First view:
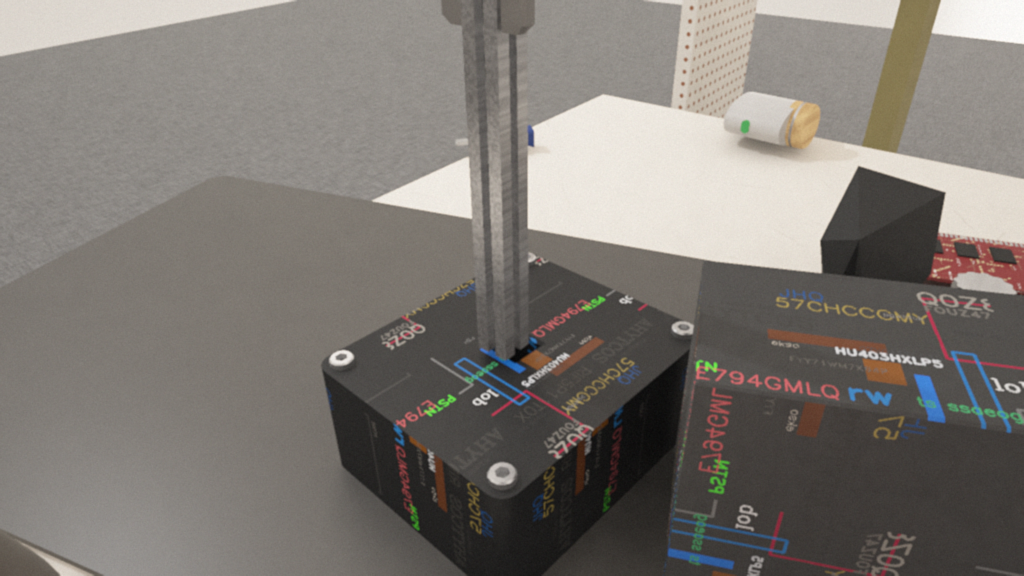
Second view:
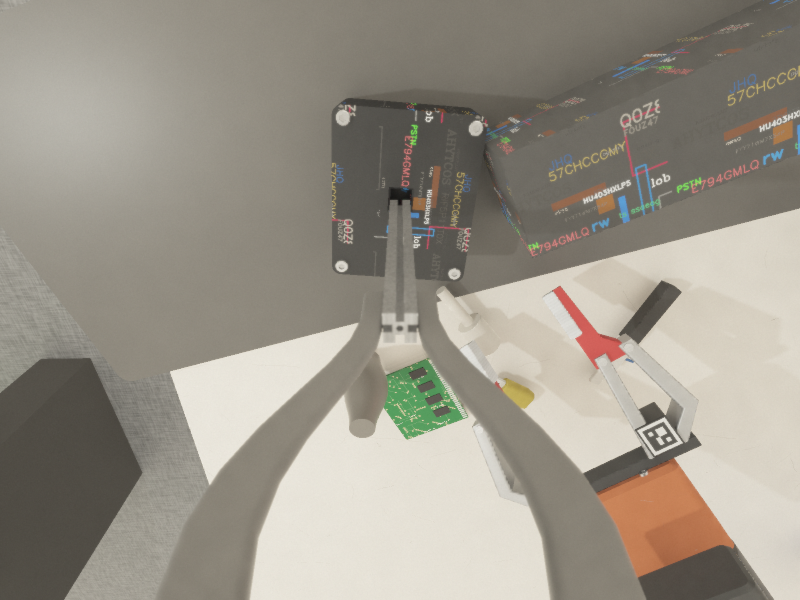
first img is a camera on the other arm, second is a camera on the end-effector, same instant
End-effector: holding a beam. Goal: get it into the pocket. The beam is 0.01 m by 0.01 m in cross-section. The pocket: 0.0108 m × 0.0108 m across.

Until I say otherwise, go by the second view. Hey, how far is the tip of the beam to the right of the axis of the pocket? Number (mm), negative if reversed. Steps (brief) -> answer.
Tip at (399, 209), pocket at (400, 200)
Gap along the axis ≈ 2.0 mm
Pushed straight in, it lands at (399, 208)
Its miss has a component of 0.7 px to the left
Scale that way ≈ 1.96 px/mm
Offset = 0.7 / 1.96 = 0.4 mm
Answer: -0.4
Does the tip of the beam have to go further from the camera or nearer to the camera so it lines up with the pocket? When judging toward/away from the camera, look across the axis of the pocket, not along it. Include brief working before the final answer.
The second view: tip at (399, 209), pocket at (400, 200)
The first view: tip at (503, 345), pocket at (514, 344)
Let g be the gap along the axis, d the offset away from the second view's camera, and s the offset to the right in the second view
s ≈ -0.4 mm
In the second view it looks 4.7 mm out along the axis: 0.28 g + 0.96 d = 4.7
In the first view it looks -0.2 mm out along the axis: 0.8 g - 0.46 d - 0.38 s = -0.2
Solving: g = 2.0 mm, d = 4.3 mm
Answer: Nearer
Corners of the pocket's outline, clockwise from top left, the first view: (487, 344), (513, 328), (541, 343), (515, 360)
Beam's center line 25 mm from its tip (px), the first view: (501, 268)
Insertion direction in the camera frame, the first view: [0.02, 0.85, 0.53]
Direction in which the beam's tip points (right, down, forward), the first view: [0.02, 0.85, 0.53]
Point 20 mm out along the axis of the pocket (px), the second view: (400, 212)
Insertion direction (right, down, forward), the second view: [0.00, -0.49, 0.87]
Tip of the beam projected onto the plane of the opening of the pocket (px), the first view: (503, 350)
